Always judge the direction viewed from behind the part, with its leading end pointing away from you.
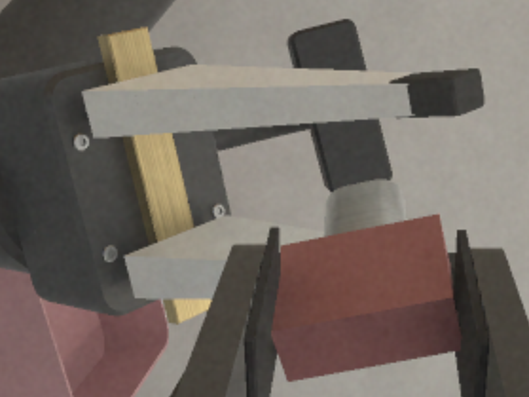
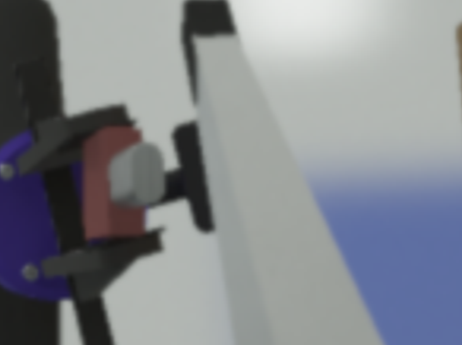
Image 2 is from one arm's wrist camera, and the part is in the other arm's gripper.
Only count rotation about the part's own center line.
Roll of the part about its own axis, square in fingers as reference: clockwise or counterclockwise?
counterclockwise
